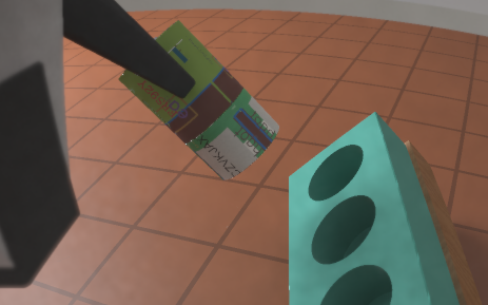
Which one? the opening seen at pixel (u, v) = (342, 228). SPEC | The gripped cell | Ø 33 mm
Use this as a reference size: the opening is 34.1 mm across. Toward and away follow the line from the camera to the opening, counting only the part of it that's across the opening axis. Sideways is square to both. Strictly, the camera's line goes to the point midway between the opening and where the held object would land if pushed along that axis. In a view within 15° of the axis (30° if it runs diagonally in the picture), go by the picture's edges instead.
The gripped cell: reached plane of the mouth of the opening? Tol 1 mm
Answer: No
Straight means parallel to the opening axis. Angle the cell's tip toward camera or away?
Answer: away
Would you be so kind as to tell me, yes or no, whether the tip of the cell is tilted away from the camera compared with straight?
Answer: No
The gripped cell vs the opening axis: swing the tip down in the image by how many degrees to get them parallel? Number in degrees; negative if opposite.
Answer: -5
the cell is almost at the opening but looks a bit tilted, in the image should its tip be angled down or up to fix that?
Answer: its tip should be angled up.
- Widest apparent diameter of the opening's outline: 83 px
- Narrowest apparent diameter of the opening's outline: 45 px
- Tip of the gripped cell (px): [250, 151]
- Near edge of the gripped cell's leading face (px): [258, 158]
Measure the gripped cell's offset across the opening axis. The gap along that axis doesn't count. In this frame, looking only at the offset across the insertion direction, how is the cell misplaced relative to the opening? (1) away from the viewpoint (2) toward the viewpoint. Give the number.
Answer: 1
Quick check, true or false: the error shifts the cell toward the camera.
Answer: False
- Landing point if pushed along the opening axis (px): [315, 207]
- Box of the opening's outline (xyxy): [311, 195, 375, 264]
